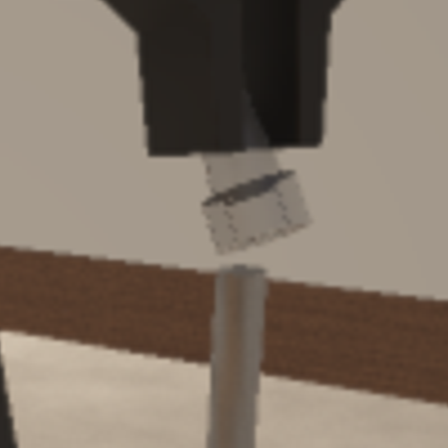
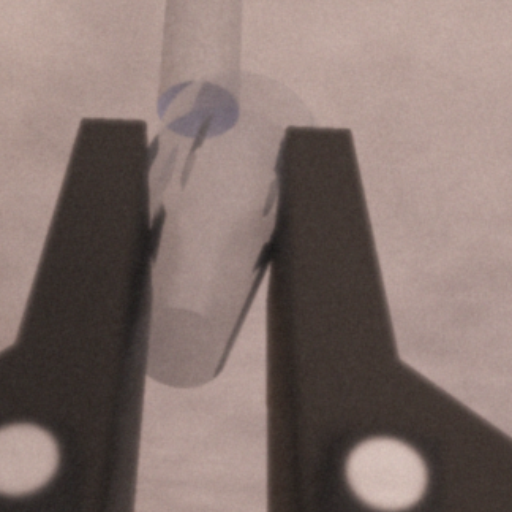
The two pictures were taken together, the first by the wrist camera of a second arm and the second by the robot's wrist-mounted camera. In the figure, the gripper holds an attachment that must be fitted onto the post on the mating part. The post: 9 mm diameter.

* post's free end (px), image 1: (241, 270)
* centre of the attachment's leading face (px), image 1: (264, 239)
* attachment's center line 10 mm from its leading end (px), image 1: (247, 187)
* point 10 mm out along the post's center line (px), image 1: (245, 216)
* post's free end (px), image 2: (198, 110)
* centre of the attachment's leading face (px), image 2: (239, 150)
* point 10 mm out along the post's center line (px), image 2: (194, 183)
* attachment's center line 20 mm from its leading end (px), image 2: (211, 242)
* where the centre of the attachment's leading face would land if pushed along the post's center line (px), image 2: (240, 111)
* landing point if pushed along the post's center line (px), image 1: (262, 267)
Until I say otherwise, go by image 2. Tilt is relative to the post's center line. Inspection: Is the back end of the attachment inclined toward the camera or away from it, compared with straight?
The back end is inclined 25° toward the camera.
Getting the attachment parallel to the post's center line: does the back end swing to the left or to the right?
right
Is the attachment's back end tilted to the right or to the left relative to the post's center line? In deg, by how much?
7° left
